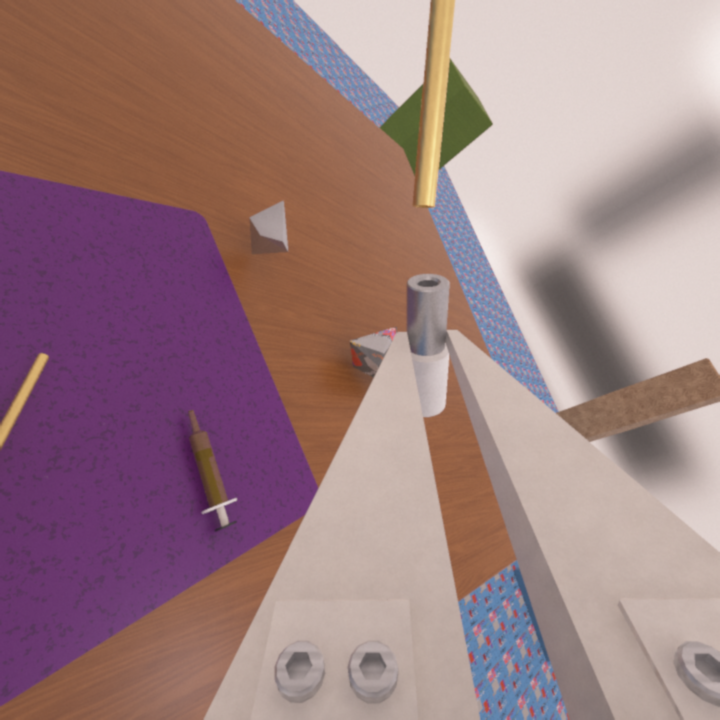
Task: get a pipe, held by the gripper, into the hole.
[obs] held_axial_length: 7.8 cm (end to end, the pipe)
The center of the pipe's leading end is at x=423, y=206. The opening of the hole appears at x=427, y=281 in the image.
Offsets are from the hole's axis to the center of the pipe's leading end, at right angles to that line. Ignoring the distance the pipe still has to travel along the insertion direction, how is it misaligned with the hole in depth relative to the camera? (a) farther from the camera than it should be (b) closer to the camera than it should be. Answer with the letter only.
b

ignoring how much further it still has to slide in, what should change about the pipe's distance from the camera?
make it farther

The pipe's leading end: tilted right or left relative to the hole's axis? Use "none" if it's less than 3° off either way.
Left

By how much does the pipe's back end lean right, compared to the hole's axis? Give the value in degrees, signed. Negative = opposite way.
4

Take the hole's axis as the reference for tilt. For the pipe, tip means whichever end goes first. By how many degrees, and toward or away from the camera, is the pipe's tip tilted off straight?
21 degrees, toward the camera.

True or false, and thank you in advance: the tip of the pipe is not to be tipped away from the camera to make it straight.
False

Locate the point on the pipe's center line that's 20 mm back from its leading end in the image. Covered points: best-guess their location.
x=431, y=126

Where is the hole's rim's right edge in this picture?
x=438, y=281

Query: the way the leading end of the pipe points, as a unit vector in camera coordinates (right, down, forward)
[-0.06, 0.97, 0.24]

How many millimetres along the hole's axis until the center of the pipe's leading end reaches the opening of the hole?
23 mm

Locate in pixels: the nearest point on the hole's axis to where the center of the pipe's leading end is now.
x=430, y=204

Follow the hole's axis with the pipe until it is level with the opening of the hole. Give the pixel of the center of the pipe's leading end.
x=421, y=283

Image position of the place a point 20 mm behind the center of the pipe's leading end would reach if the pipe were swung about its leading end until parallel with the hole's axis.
x=425, y=123

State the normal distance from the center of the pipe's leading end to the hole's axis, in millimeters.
2
